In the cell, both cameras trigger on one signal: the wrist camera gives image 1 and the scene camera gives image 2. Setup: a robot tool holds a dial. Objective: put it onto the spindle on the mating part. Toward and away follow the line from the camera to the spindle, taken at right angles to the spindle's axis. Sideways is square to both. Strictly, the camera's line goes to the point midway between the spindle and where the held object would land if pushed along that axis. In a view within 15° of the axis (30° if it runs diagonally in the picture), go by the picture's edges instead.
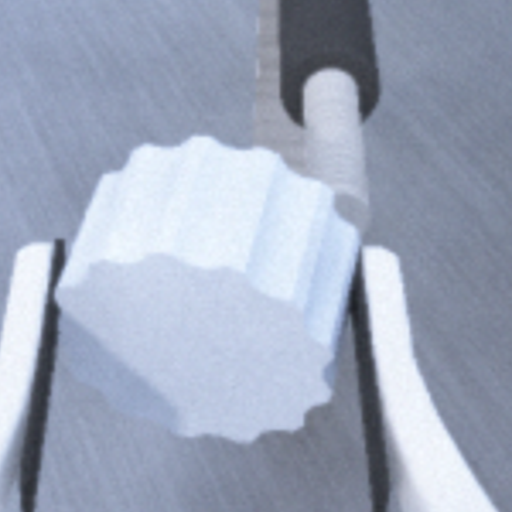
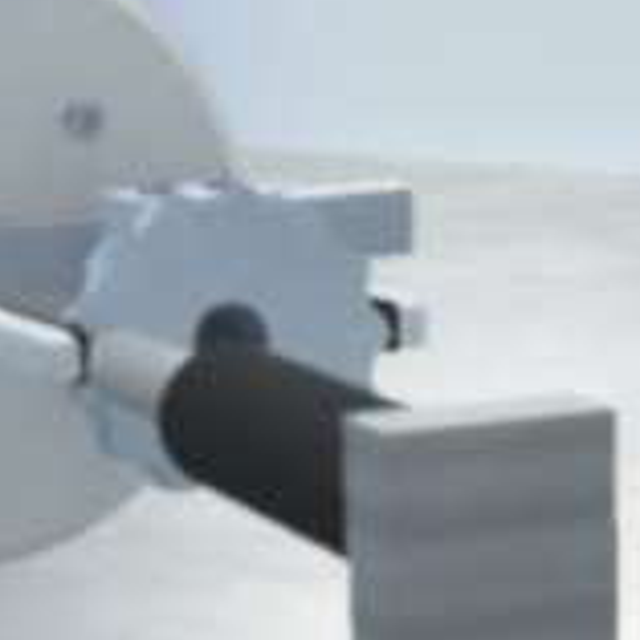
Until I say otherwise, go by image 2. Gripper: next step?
Swing the dial's tail end 5° up in the image and 16° towards the camera, pivoting on its leading end. Shift the dial 6.2 mm down in the image and 10.7 mm towards the camera. Then push it straight on.
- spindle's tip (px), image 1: (339, 218)
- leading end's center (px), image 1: (224, 239)
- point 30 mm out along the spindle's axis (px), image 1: (353, 403)
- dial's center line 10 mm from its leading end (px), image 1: (202, 310)
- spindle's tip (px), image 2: (122, 366)
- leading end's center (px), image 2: (231, 339)
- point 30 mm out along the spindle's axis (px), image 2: (26, 322)
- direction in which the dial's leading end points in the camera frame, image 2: [0.01, -0.01, -1.00]
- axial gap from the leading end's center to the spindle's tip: 5.4 mm
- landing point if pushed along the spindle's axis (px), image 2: (251, 347)
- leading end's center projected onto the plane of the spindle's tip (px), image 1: (225, 211)
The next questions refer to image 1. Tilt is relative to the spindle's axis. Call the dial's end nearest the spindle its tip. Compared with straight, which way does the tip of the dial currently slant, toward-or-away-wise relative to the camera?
Toward the camera
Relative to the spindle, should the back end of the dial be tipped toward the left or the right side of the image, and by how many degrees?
Toward the right side, 12 degrees
